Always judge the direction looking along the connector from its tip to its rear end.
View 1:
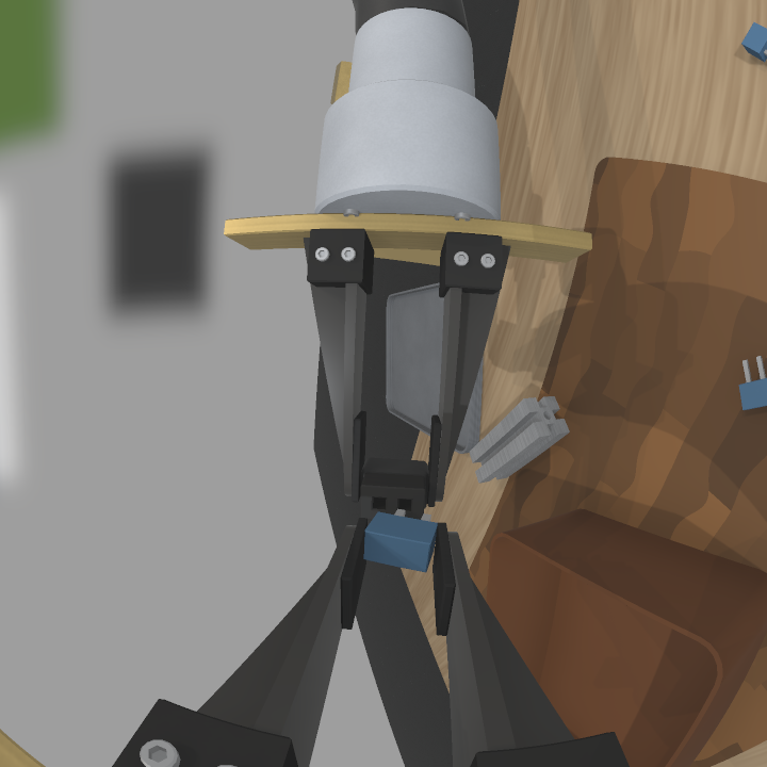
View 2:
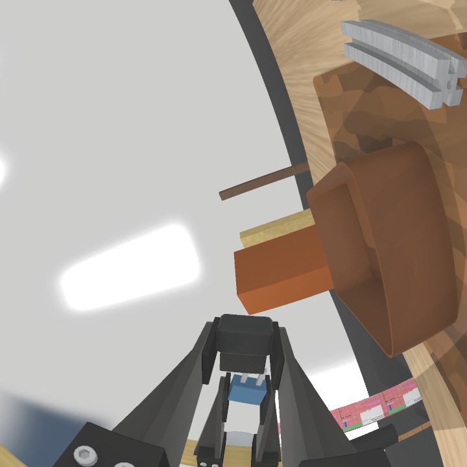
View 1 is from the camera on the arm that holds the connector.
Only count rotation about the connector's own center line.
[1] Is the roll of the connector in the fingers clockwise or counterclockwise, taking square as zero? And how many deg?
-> counterclockwise, 2 deg
